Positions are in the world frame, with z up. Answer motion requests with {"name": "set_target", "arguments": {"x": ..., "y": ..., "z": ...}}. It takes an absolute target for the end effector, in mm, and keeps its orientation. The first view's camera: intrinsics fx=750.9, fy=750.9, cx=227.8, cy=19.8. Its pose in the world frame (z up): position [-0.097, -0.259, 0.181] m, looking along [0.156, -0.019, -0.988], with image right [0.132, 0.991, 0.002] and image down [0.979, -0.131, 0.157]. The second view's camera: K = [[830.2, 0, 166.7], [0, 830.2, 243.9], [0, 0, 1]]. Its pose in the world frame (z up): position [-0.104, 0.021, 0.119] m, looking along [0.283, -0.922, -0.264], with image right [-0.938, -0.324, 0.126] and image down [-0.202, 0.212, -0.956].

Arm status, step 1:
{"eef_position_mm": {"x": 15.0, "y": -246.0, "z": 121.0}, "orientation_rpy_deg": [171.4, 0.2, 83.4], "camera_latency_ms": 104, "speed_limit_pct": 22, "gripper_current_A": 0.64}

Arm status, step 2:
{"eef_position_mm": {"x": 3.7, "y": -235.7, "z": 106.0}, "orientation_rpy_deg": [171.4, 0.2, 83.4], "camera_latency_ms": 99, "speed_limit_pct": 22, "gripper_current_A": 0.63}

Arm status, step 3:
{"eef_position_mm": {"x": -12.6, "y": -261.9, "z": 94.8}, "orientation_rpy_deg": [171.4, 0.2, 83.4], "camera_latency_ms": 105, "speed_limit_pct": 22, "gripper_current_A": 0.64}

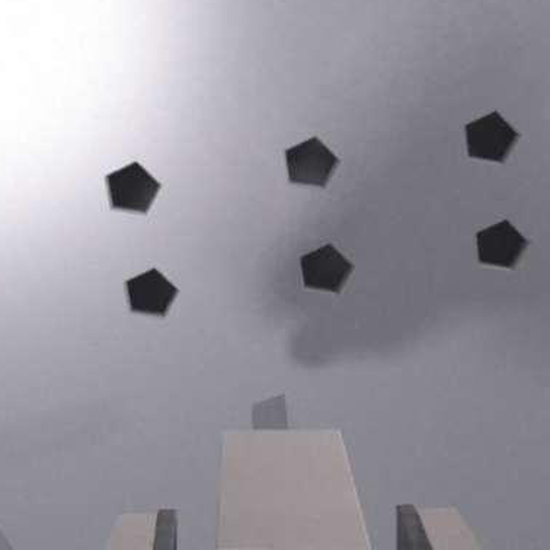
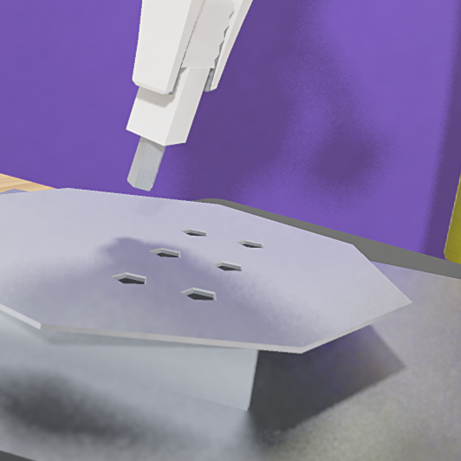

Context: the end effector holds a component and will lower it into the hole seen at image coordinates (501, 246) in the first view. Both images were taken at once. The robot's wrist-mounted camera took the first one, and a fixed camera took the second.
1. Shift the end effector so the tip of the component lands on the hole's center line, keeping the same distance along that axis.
{"name": "set_target", "arguments": {"x": -30.6, "y": -212.5, "z": 94.8}}
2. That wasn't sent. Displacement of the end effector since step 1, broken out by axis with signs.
{"x": -27.6, "y": -15.9, "z": -26.2}
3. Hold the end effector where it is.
{"name": "set_target", "arguments": {"x": -12.6, "y": -261.9, "z": 94.8}}
